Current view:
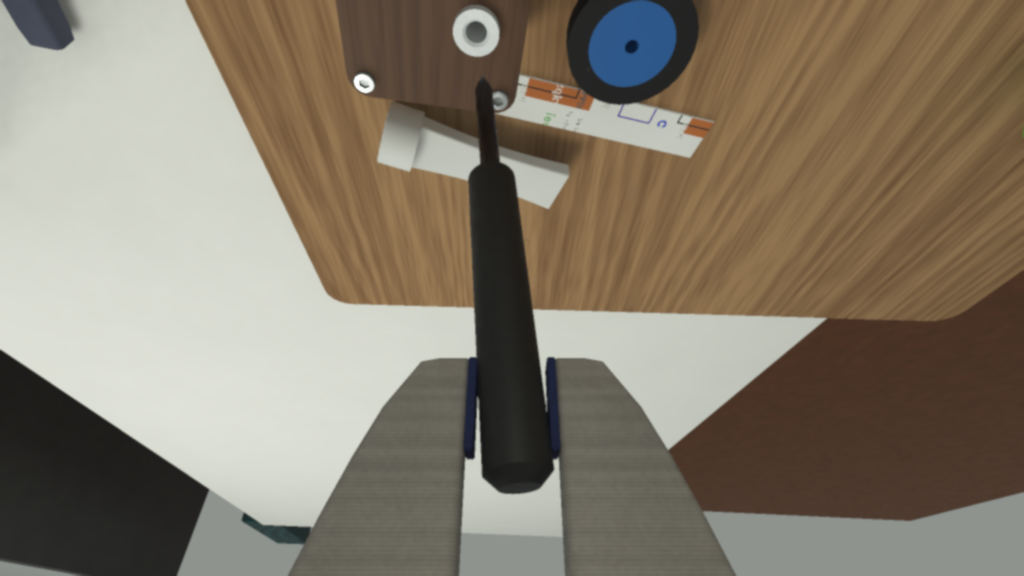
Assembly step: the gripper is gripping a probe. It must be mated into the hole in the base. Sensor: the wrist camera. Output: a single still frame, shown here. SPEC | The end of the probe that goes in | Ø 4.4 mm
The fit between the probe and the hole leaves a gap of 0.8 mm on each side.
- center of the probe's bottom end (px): (482, 76)
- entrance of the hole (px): (476, 33)
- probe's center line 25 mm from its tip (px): (487, 135)
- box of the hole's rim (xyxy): [465, 22, 486, 44]
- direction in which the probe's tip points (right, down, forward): [-0.09, -0.80, 0.59]
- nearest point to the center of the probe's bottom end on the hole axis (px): (471, 68)
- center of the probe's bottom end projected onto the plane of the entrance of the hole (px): (485, 42)
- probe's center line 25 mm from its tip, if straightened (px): (476, 135)

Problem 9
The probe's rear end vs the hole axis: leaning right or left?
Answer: right

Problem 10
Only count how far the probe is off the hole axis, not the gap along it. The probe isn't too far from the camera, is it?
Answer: Yes, it is.

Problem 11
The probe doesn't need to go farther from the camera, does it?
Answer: No, it doesn't.
